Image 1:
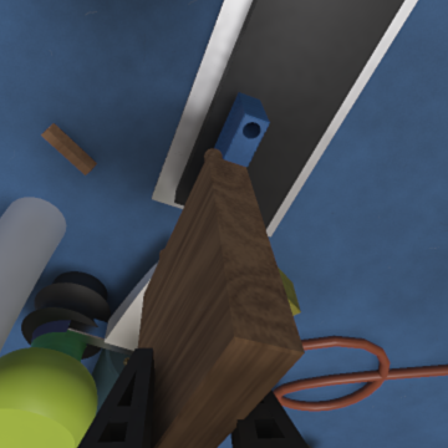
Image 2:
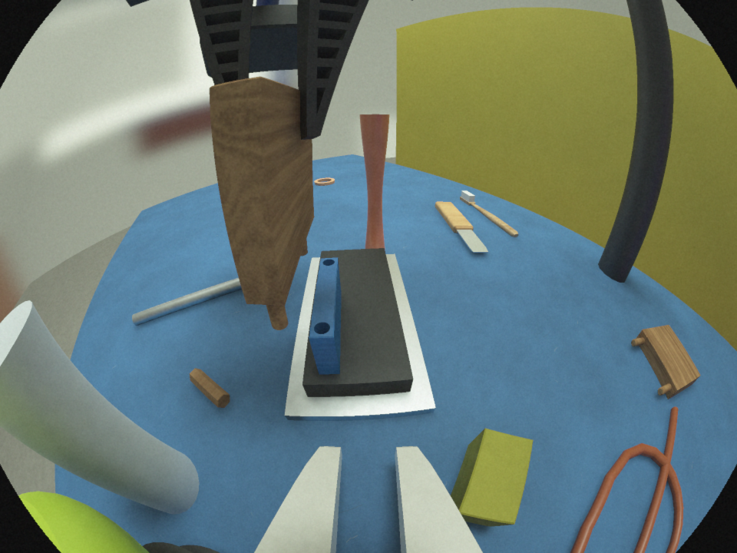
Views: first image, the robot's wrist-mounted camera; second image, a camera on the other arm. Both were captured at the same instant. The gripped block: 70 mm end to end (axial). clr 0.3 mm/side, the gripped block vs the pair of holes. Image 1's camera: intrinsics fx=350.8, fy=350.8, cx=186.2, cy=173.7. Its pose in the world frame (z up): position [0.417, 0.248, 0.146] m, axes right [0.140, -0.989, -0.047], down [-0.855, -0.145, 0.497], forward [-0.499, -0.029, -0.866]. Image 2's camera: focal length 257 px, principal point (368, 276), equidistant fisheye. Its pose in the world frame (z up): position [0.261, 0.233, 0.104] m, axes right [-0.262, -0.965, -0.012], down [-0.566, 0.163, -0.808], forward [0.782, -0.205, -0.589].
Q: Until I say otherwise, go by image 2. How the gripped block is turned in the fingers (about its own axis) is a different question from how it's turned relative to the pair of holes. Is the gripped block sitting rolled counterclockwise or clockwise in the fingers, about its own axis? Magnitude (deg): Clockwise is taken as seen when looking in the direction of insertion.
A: 22° clockwise

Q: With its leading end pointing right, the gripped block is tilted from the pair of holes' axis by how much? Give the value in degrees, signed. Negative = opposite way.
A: -4

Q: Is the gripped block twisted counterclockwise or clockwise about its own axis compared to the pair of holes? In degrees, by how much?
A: 1° clockwise

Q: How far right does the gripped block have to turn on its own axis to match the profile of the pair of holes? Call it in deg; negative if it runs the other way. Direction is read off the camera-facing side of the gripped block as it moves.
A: 1

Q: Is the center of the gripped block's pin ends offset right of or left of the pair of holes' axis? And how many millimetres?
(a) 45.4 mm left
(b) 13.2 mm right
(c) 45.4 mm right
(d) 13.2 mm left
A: d

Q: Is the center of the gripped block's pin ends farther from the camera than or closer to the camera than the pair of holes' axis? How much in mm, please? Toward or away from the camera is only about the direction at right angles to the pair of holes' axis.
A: 5.6 mm closer

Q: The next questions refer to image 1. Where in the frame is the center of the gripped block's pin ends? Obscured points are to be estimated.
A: (187, 208)

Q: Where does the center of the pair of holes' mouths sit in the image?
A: (226, 183)

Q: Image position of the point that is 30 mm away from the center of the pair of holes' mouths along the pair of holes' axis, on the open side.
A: (231, 235)

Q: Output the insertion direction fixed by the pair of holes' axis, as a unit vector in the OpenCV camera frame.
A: [0.05, -0.50, 0.87]

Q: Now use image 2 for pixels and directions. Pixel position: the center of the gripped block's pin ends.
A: (292, 283)

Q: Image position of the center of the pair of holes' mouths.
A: (325, 290)

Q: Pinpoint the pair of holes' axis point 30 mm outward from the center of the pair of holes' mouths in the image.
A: (317, 228)

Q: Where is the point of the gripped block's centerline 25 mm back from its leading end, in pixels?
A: (284, 225)

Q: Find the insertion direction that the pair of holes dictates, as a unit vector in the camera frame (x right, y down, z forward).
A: [0.01, 0.81, 0.59]

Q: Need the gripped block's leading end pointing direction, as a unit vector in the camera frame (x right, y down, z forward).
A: [-0.05, 0.81, 0.59]

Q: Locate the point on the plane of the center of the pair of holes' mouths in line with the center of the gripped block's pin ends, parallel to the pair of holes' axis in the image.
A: (297, 303)

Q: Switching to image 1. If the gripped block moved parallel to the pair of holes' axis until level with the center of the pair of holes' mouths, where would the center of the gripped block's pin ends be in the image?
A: (189, 191)

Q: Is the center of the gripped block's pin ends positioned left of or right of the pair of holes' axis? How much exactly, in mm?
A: 13.9 mm left

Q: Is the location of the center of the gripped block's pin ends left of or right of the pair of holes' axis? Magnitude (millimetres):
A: 13.9 mm left
